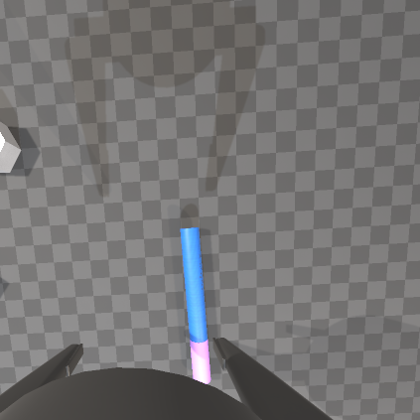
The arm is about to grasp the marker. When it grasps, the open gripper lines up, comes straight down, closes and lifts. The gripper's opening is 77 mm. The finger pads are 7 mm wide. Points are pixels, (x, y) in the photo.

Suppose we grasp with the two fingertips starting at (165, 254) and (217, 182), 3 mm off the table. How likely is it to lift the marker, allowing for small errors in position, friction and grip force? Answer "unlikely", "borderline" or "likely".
unlikely
